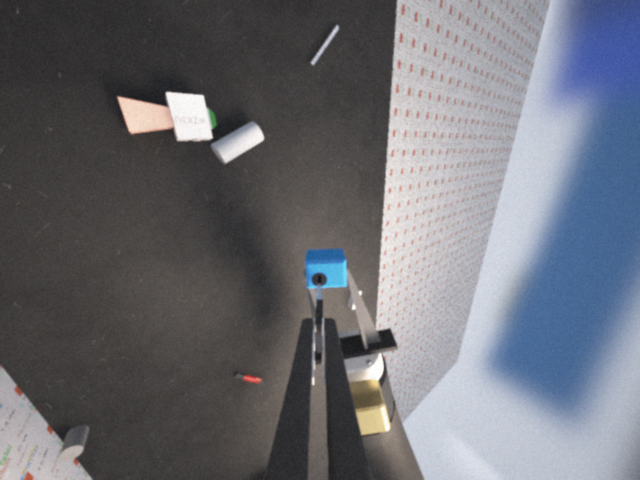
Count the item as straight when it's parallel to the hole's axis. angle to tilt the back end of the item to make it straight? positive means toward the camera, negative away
+2.1°

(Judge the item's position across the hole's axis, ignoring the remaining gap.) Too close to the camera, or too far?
Too far.

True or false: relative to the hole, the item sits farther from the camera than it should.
True
